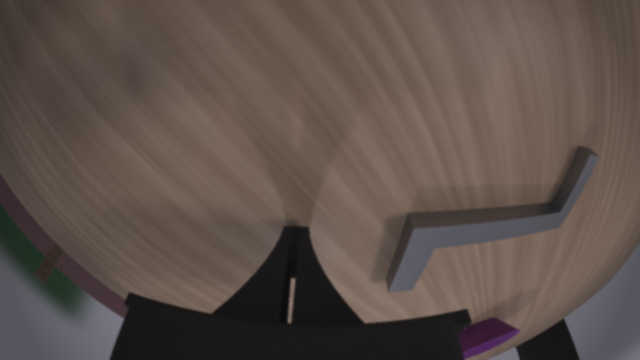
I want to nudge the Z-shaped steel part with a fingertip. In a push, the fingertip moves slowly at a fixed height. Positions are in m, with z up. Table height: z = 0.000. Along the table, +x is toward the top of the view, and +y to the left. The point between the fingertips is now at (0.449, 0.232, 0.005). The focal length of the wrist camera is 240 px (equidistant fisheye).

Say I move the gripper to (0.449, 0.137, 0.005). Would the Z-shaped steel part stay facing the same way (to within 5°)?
Yes.
